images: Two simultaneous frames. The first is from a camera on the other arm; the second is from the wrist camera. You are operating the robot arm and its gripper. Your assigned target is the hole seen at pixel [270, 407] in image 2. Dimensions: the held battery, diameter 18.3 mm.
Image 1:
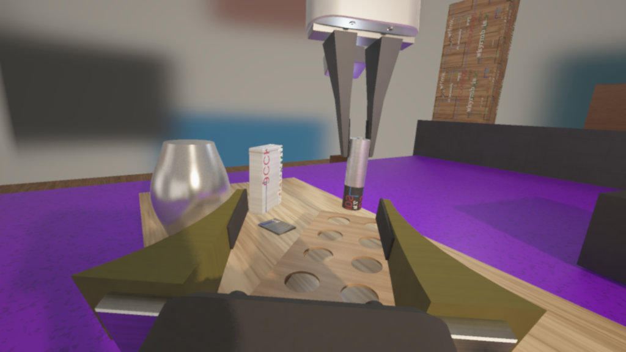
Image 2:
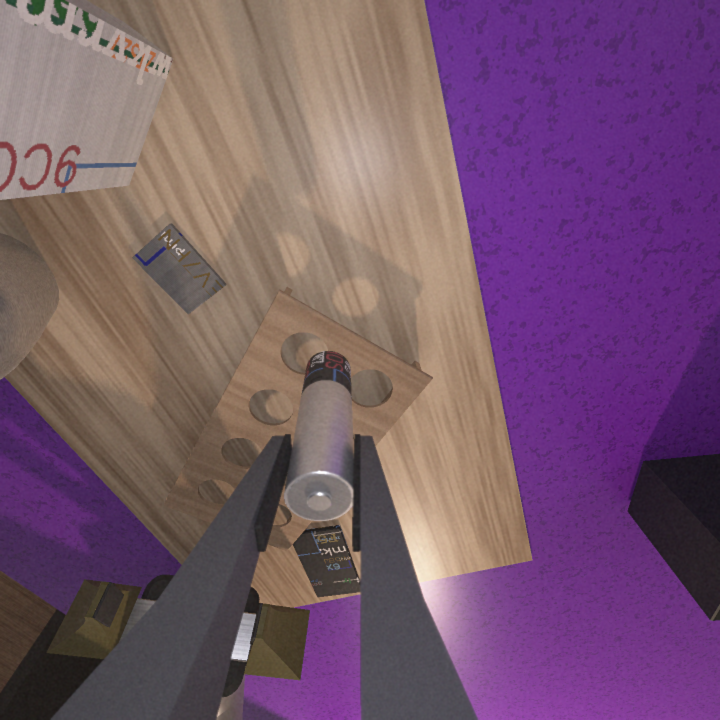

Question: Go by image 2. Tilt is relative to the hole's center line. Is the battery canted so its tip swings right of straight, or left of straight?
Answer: Left
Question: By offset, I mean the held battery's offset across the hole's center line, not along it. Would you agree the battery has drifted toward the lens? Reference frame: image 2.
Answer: Yes
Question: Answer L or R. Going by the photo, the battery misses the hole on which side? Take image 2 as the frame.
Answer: R
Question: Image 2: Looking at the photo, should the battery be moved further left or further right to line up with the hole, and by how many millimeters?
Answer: Further left, 20.0 mm
